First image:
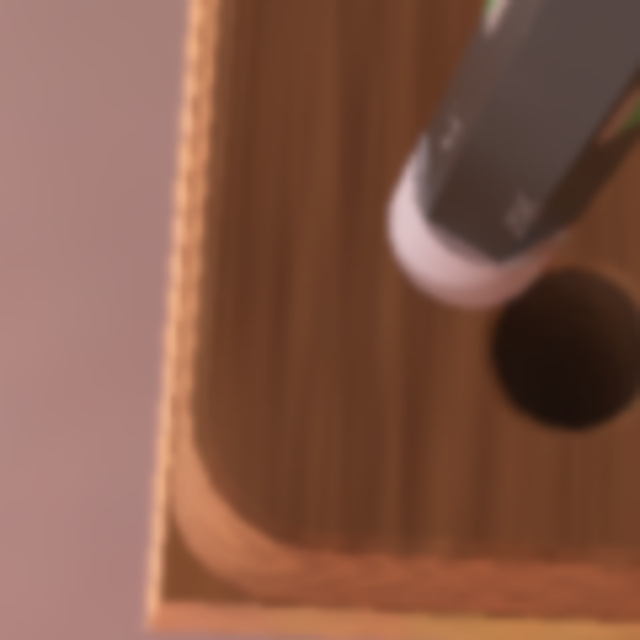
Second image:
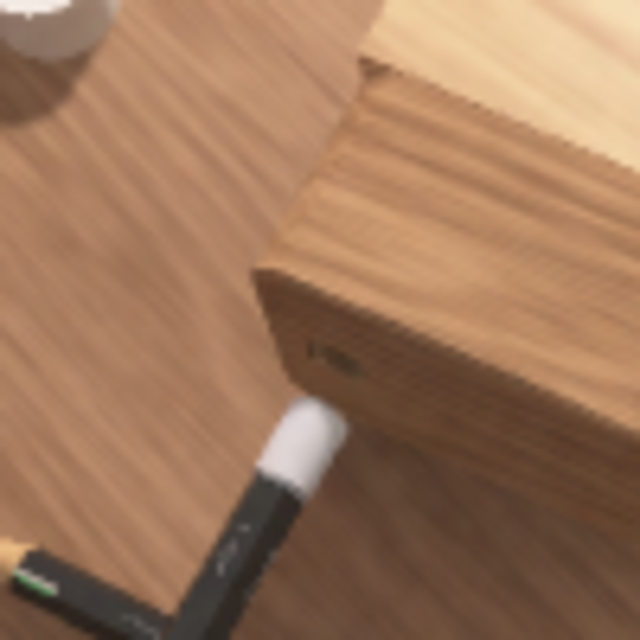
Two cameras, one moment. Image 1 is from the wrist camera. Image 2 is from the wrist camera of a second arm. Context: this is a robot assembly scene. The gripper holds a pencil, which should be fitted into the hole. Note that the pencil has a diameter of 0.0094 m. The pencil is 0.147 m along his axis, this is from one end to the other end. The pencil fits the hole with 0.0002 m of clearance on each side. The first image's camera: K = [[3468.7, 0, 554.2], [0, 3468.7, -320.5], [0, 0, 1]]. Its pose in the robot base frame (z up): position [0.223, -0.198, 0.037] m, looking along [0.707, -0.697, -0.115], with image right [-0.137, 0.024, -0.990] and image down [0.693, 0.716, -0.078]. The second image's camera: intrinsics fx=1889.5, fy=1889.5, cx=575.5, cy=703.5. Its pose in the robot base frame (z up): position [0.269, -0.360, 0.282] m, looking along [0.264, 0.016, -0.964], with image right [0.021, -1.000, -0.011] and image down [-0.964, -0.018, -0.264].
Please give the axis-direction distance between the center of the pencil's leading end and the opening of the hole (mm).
10.7 mm
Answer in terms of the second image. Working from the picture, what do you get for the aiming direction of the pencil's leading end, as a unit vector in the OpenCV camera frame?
[0.44, -0.87, 0.23]
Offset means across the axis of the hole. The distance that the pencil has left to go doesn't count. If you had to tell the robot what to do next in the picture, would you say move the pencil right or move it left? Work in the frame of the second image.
I'd say move it left.
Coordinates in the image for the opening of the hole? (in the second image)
[335, 361]
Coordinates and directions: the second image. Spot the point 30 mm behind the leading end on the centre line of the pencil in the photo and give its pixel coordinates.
[228, 577]
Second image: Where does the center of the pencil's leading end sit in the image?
[323, 409]
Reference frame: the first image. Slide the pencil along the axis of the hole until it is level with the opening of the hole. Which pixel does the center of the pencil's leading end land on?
[450, 259]
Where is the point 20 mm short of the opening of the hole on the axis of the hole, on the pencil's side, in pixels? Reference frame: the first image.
[624, 293]
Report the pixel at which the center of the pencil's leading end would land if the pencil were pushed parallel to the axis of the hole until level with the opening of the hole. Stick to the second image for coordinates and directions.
[356, 351]
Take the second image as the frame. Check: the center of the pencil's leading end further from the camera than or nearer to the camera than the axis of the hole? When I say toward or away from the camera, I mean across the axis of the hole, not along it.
nearer
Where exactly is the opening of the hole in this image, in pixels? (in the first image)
[573, 347]
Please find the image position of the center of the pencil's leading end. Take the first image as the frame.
[470, 227]
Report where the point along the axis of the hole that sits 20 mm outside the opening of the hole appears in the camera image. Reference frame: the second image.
[274, 467]
